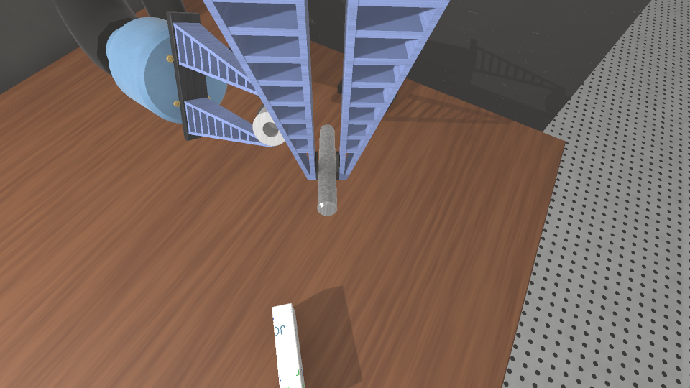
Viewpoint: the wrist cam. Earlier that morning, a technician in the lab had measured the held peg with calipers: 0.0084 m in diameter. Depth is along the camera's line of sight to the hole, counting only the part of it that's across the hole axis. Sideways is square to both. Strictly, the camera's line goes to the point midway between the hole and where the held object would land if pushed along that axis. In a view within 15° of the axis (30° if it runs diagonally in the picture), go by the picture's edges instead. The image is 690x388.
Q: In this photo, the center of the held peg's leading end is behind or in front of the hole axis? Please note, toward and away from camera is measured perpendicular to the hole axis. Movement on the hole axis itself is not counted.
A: In front

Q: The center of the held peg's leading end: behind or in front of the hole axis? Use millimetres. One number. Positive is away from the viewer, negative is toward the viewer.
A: -16.4

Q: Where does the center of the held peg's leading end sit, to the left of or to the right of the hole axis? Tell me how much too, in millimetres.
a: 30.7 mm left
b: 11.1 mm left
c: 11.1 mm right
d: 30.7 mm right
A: d

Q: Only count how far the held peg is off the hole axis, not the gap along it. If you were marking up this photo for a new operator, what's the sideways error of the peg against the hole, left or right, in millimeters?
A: Right, 30.7 mm

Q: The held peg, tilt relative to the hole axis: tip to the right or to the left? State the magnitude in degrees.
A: Left, 6 degrees

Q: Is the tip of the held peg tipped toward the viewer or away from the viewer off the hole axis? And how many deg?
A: Toward, 6 degrees

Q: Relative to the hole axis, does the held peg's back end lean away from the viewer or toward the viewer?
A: Away
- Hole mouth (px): (270, 129)
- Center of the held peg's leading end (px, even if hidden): (327, 130)
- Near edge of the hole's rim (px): (272, 122)
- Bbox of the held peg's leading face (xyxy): [321, 125, 332, 134]
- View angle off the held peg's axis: 30 degrees
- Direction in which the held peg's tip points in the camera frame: [-0.04, -0.64, 0.77]
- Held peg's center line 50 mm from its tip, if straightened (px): (319, 172)
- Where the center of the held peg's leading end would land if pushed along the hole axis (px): (328, 125)
